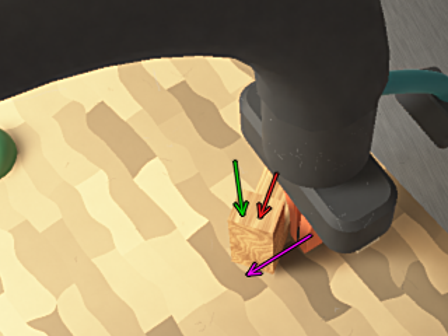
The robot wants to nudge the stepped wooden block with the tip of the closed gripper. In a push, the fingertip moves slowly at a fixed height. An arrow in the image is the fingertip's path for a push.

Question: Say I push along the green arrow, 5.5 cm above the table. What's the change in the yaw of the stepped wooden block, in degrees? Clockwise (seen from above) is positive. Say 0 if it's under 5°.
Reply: -31
